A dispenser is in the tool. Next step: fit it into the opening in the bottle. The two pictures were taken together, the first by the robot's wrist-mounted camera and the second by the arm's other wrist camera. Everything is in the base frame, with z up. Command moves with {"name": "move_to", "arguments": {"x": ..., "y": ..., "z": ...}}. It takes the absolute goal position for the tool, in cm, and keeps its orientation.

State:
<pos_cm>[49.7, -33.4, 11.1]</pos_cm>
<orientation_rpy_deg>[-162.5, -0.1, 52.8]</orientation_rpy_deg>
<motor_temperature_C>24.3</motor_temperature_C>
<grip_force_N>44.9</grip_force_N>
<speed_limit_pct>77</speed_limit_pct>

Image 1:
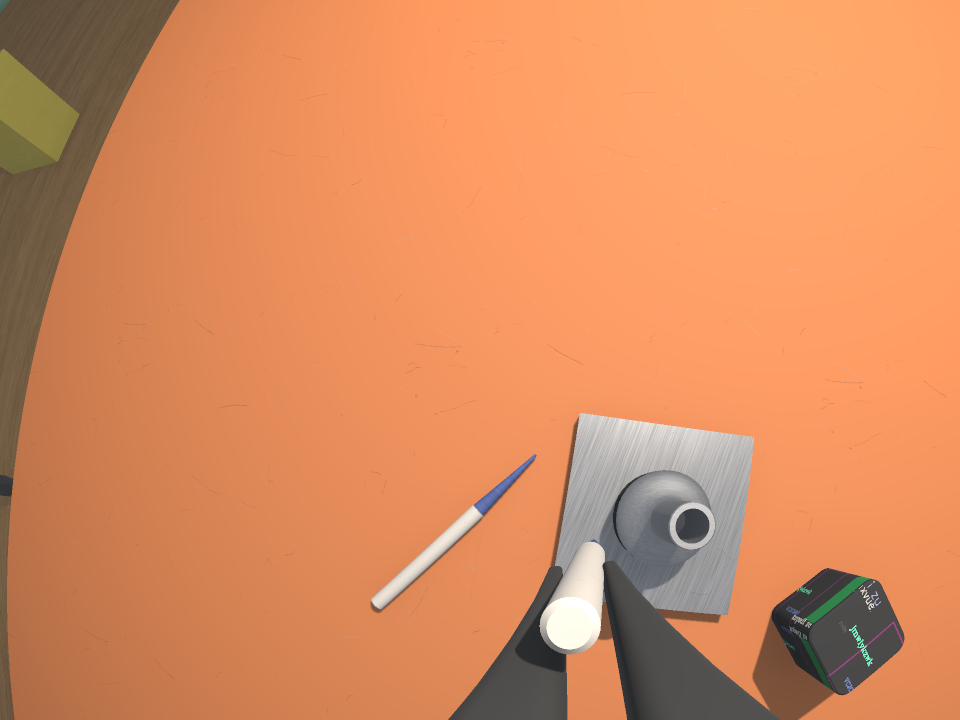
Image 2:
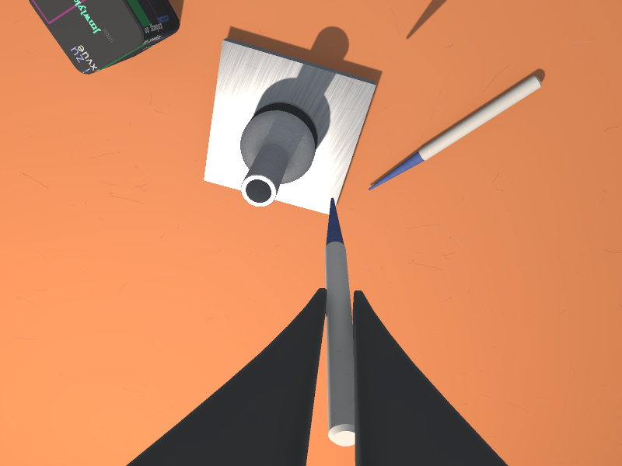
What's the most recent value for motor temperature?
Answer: 24.3 C
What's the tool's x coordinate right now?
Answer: 49.7
